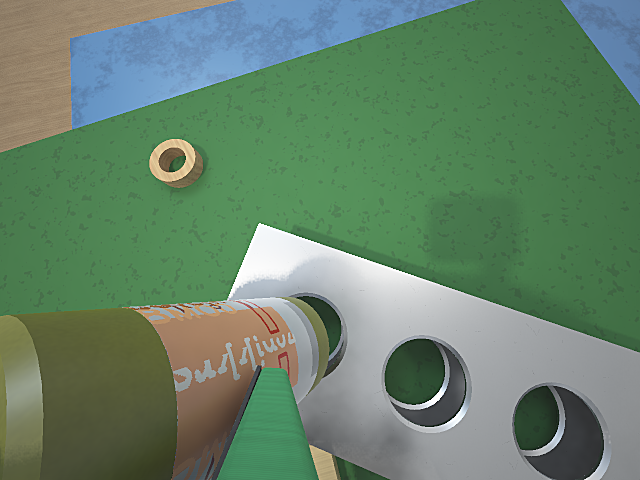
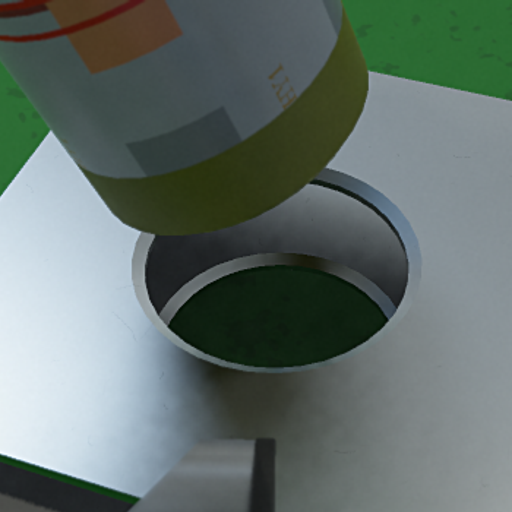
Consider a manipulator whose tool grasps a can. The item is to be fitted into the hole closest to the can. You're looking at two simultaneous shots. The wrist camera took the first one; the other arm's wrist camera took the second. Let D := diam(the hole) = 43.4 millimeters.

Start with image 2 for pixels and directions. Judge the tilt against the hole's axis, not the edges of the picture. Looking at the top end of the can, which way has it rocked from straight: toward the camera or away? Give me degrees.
Away from the camera, 2.0°

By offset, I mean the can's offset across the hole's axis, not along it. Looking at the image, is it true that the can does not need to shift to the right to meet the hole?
No

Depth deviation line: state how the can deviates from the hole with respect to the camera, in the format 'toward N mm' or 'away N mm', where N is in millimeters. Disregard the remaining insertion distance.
away 1.7 mm

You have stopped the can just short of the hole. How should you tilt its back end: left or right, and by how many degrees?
Right, 21.8°

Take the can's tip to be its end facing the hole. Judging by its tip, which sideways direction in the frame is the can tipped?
Right

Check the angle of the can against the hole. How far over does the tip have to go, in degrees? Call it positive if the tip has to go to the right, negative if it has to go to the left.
-21.8°
